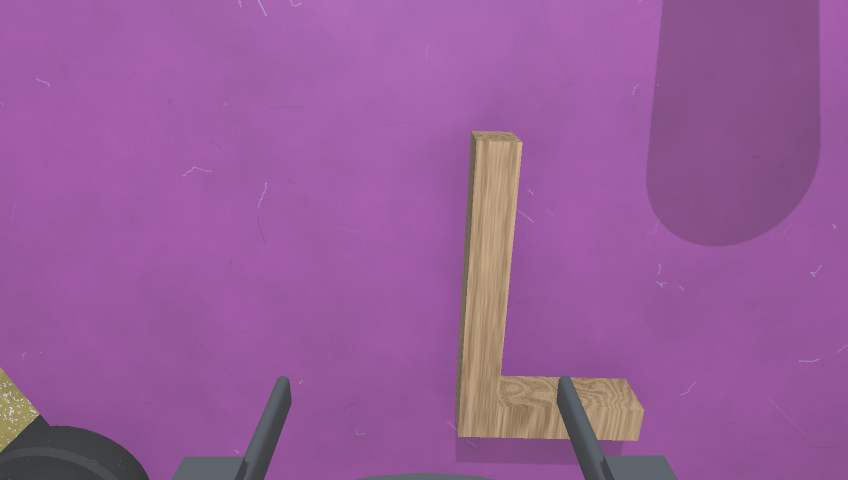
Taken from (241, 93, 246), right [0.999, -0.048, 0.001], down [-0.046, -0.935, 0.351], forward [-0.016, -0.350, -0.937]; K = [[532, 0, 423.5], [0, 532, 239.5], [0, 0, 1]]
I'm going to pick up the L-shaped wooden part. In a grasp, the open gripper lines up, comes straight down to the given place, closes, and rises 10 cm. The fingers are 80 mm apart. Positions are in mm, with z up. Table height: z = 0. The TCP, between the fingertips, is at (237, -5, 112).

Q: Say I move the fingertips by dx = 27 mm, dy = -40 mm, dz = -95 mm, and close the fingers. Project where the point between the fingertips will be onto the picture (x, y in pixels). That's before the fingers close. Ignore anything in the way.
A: (481, 336)

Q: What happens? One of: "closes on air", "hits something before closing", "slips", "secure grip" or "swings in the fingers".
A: secure grip
